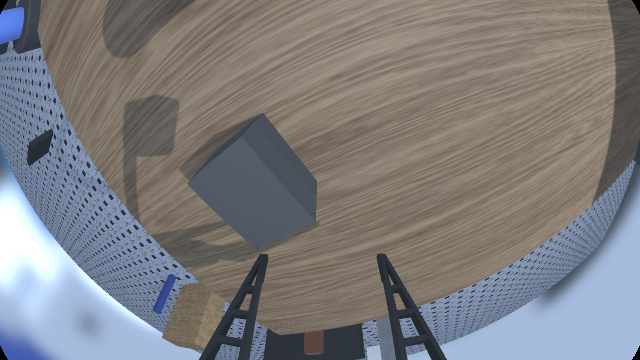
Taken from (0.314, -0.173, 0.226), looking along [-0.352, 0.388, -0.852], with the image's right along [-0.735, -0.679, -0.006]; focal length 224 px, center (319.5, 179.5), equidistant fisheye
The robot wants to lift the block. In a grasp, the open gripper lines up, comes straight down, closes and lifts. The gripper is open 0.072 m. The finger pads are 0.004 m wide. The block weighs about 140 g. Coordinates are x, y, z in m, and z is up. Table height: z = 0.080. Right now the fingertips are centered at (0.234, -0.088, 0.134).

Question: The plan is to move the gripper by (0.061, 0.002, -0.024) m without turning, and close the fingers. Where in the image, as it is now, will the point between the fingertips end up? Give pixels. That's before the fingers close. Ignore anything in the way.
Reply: (251, 185)

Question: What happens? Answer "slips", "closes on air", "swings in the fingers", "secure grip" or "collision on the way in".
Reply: secure grip

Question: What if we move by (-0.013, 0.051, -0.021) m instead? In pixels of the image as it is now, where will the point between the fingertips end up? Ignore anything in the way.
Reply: (292, 270)

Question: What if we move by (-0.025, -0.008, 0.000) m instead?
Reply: (356, 266)
